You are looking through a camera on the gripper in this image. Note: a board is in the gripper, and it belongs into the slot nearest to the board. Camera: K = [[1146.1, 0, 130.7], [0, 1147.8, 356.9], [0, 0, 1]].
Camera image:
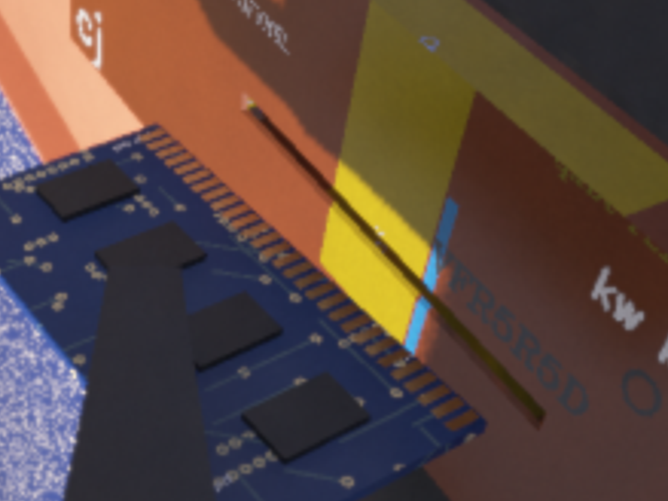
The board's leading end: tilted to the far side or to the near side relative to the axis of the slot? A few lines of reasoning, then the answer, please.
Leading end at [300, 256]
30 mm back along its center line: [69, 355]
If it were straight, that would be at [58, 344]
The difference has a component of 5.1 px to the near side
At about 2.49 px/mm, that's 5.1 / 2.49 = 2.0 mm
Its tail end leans asin(2.0 / 30) = 4° that way, so its leading end points to the far side
So: Far side
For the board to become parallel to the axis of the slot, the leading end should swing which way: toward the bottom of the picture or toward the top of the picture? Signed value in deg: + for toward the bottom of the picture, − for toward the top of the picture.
3
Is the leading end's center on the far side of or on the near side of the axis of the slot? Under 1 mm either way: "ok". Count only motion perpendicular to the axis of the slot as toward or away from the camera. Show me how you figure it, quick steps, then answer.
Leading end at [300, 256], slot at [373, 240]
Gap along the axis ≈ 11.7 mm
Pushed straight in, it lands at [385, 225]
Its miss has a component of 16.5 px to the near side
Scale that way ≈ 4.57 px/mm
Offset = 16.5 / 4.57 = 3.6 mm
So: Near side
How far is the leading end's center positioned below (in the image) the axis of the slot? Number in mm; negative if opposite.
-1.2
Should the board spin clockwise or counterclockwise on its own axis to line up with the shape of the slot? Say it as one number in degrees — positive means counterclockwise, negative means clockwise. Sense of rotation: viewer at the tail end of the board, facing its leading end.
-3
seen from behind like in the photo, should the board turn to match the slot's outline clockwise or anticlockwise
clockwise
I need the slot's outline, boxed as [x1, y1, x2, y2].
[245, 98, 538, 421]
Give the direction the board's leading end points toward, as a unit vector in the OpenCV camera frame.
[0.85, -0.37, 0.37]
